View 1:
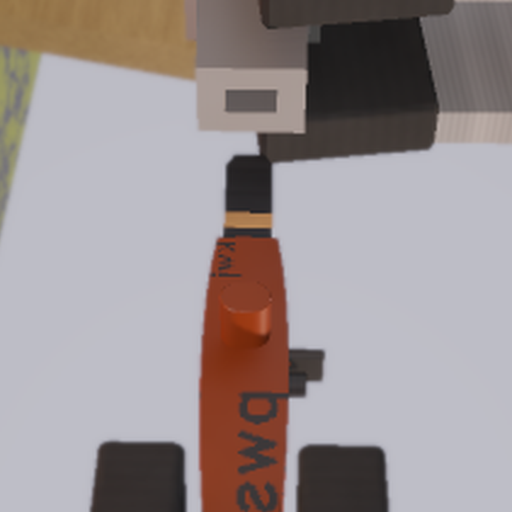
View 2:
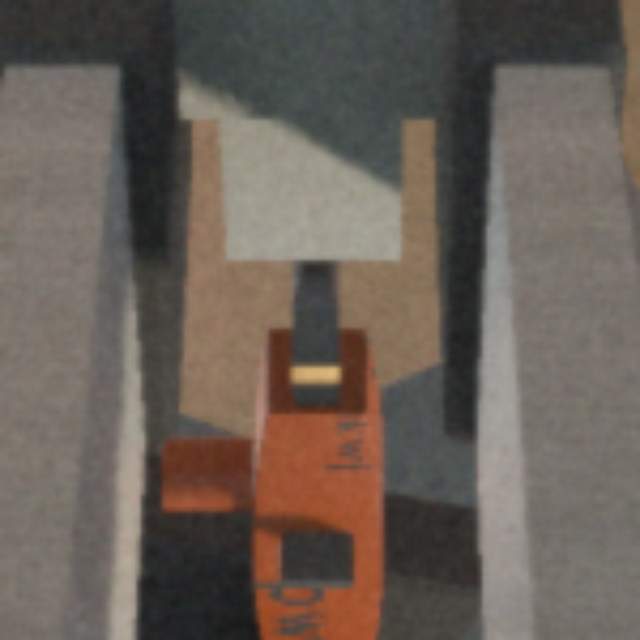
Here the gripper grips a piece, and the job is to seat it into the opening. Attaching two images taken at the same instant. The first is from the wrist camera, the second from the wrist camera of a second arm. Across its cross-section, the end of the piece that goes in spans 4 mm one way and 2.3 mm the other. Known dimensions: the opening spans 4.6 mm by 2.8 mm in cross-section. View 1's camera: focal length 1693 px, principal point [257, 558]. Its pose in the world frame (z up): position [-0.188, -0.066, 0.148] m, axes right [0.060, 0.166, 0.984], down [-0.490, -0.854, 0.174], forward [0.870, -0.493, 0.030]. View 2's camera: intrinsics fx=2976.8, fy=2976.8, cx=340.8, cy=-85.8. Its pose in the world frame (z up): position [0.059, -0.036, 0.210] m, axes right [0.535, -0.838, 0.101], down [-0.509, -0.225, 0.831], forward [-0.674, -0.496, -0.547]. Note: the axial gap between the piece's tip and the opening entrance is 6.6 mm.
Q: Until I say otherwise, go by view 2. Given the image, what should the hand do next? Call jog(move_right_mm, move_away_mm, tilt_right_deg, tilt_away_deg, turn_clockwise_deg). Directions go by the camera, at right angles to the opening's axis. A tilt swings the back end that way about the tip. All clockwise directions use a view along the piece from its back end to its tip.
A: jog(0.0, 0.0, 0, 0, 0)
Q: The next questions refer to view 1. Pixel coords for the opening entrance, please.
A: [250, 101]
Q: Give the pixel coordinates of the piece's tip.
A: [249, 159]
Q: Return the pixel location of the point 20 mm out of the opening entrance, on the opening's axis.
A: [246, 285]
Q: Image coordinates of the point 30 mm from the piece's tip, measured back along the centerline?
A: [243, 459]
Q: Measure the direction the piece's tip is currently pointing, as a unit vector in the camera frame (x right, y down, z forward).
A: [0.01, -0.88, 0.47]
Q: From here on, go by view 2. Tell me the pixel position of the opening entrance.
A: [314, 172]
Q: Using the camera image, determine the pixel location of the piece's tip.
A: [315, 254]
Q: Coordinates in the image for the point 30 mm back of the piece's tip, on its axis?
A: [318, 559]
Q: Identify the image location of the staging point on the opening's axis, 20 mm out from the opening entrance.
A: [316, 401]
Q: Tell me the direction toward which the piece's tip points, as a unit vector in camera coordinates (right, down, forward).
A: [0.00, -0.65, -0.76]
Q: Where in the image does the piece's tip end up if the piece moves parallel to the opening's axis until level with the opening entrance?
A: [314, 172]
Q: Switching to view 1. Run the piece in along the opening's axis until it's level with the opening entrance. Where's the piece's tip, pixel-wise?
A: [250, 101]
